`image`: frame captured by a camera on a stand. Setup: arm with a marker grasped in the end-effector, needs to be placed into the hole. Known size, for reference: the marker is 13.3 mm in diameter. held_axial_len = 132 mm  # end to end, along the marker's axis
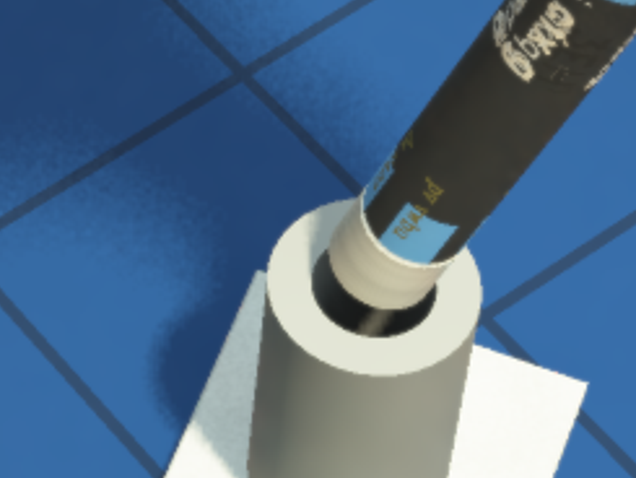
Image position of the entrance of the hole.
[373, 285]
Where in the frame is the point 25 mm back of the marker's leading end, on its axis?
[453, 167]
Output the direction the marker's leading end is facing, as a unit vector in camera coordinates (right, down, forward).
[-0.16, 0.52, 0.84]
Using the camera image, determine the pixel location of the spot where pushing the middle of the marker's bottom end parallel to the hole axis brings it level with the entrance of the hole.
[375, 284]
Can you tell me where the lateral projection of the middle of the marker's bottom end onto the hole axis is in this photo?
[377, 264]
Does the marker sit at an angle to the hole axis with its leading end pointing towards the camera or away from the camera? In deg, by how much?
3° away
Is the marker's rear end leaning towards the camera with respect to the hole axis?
yes
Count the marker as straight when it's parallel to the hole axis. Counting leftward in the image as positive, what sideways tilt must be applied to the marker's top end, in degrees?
16°
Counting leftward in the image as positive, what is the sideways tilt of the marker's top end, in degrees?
-16°
